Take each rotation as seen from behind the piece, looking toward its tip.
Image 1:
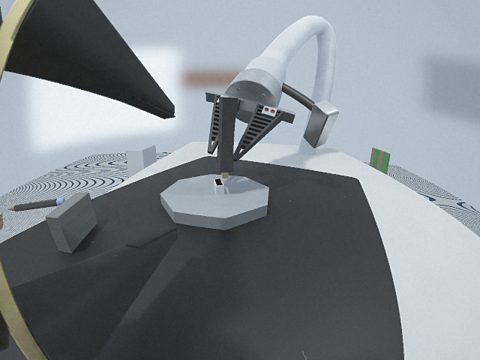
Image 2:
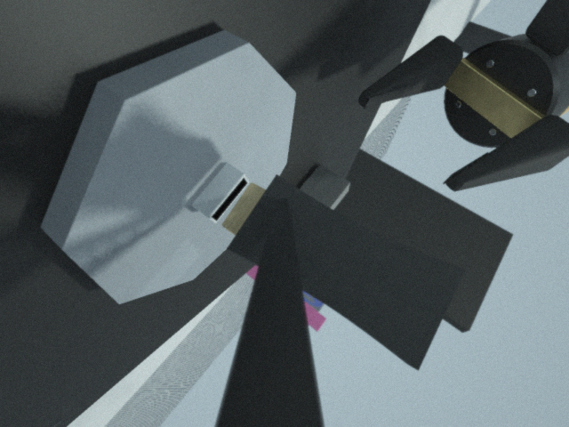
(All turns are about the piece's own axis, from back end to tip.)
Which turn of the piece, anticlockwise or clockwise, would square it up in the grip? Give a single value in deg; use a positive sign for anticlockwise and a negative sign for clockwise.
-26

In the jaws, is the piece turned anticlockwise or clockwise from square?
anticlockwise
